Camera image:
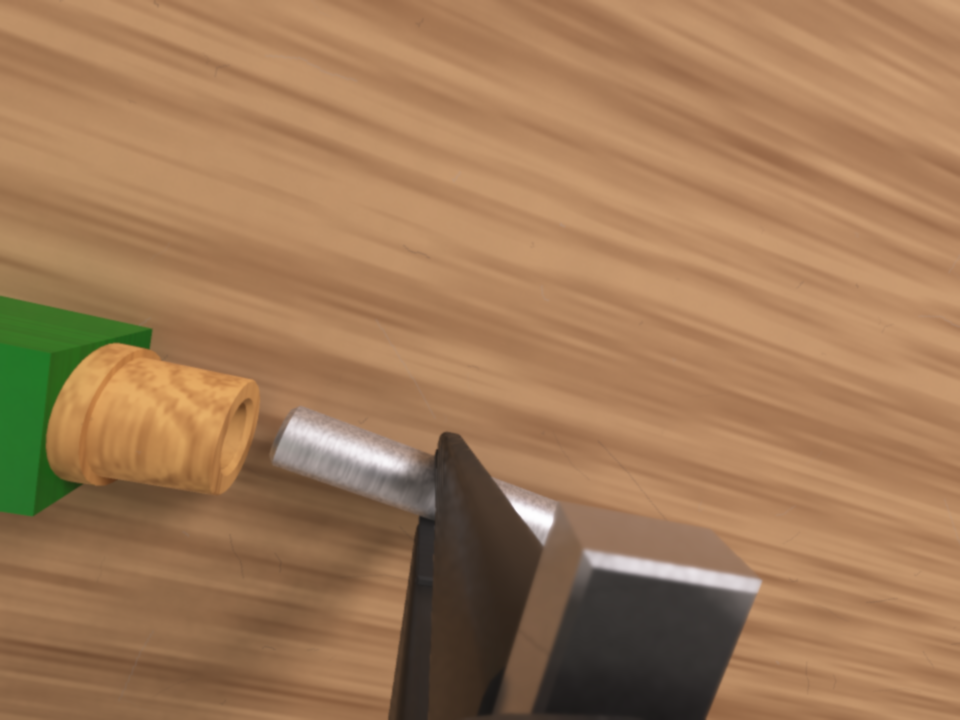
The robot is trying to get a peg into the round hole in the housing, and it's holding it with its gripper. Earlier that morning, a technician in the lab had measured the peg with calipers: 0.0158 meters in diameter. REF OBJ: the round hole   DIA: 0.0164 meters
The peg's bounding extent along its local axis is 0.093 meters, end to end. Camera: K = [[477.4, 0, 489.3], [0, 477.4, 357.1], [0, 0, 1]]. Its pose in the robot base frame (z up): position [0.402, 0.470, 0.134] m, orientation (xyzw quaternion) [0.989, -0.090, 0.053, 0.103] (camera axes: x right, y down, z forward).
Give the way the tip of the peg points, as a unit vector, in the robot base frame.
[-0.83, 0.56, 0.01]

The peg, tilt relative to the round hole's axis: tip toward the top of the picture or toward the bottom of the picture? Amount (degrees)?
up, 9°

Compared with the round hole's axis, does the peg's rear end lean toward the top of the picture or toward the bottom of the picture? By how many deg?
down, 9°

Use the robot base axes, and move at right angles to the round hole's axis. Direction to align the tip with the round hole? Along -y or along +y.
-y

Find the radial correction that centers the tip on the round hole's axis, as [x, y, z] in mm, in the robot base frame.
[-0.7, -1.6, 2.9]

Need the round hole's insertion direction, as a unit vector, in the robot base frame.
[-0.91, 0.41, 0.00]

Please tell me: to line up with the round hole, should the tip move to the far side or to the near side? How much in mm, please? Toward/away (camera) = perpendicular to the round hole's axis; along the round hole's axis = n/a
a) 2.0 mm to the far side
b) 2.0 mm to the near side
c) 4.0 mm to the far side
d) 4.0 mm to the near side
b

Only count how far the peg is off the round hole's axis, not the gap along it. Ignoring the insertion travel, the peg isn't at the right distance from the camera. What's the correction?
Bring it closer to the camera.

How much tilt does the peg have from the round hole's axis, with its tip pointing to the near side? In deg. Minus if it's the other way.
4
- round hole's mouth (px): [238, 436]
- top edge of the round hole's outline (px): [248, 403]
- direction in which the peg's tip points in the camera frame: [-0.90, -0.39, -0.20]

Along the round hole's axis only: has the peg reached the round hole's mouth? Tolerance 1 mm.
no
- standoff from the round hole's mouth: 9.0 mm
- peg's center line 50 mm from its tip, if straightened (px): [473, 469]
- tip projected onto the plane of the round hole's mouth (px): [243, 425]
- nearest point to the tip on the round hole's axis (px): [276, 443]
